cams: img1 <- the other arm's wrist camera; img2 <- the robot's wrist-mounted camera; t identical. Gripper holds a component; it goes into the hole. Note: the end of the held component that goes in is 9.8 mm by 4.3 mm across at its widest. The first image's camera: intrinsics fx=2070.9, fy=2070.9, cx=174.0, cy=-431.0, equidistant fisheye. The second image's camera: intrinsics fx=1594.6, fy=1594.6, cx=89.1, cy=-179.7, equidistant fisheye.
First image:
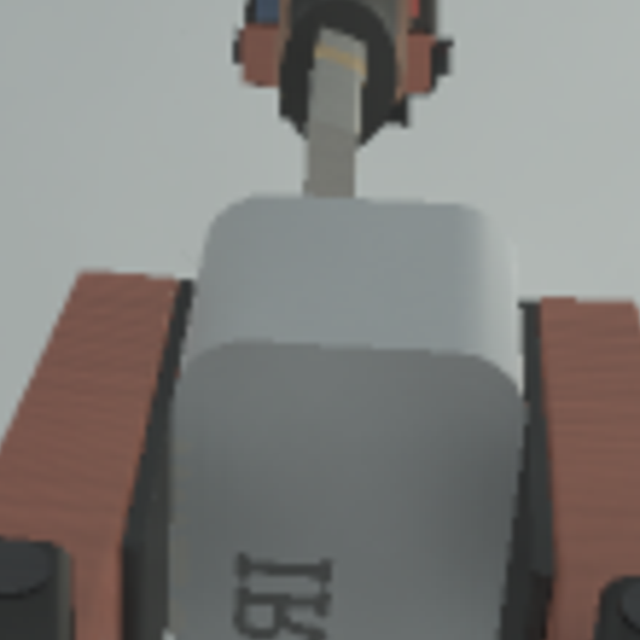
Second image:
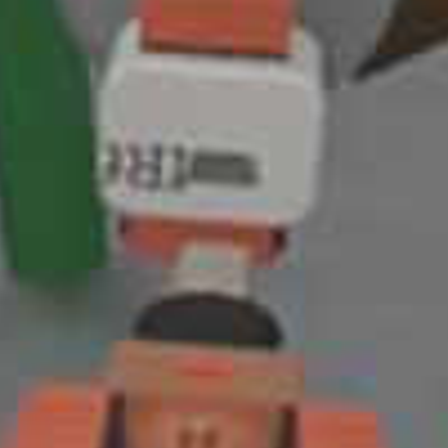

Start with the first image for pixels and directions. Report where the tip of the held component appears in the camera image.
(330, 169)
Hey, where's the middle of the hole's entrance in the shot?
(314, 341)
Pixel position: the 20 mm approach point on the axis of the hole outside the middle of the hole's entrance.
(327, 204)
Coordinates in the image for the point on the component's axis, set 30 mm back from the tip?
(343, 17)
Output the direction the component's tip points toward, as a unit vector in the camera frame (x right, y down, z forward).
[-0.11, 0.22, -0.97]
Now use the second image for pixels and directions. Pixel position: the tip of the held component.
(215, 259)
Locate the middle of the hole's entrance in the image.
(221, 169)
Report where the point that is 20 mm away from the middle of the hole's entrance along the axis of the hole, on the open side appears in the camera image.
(216, 237)
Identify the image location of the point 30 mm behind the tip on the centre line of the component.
(202, 398)
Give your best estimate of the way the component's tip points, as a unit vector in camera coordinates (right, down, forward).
[0.11, -0.21, 0.97]
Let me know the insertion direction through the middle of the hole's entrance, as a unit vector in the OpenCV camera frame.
[0.11, -0.20, 0.97]
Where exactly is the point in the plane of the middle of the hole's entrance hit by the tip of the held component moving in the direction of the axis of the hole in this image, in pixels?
(222, 169)
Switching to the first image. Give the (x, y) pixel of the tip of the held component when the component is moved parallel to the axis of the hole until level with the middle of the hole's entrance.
(313, 340)
